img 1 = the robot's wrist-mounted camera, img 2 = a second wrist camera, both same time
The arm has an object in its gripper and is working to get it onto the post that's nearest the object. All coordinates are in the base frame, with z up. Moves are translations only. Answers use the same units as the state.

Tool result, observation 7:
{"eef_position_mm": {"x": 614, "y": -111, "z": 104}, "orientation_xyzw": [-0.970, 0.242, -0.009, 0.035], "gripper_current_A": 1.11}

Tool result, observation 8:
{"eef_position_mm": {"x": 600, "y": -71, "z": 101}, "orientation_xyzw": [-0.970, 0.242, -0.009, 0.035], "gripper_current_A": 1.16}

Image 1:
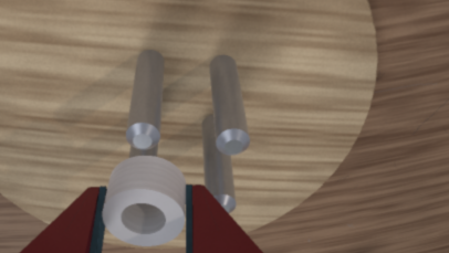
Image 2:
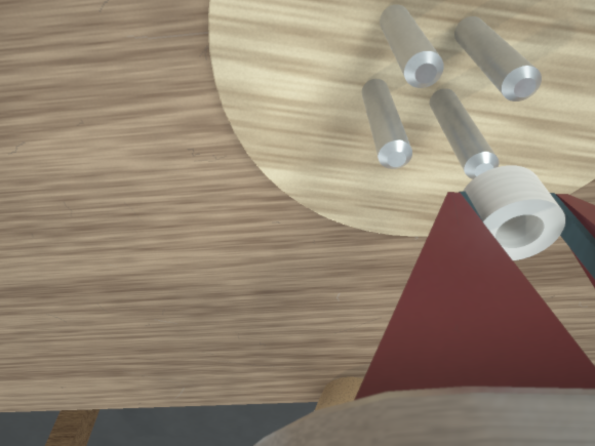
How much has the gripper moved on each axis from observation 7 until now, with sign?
{"x": -14, "y": 40, "z": -3}
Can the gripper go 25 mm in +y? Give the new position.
{"x": 600, "y": -46, "z": 101}
